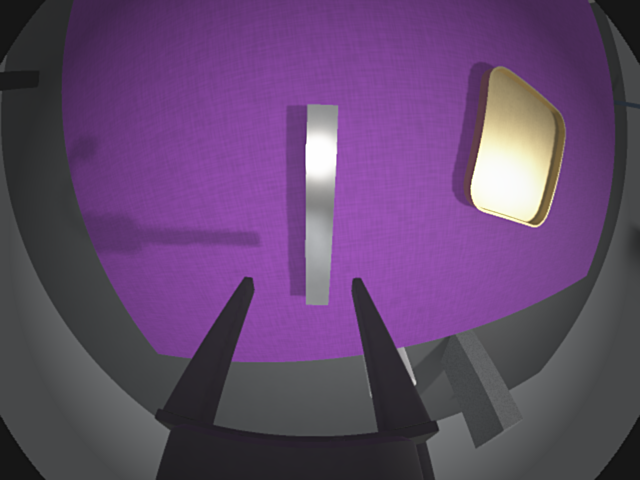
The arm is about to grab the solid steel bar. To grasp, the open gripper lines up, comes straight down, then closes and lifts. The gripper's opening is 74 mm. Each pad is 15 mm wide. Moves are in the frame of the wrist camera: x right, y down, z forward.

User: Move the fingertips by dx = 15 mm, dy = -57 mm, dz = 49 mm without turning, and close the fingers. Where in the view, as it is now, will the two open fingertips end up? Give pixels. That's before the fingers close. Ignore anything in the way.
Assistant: (283, 214) and (360, 215)

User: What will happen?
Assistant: It's held firmly, and lifts cleanly.
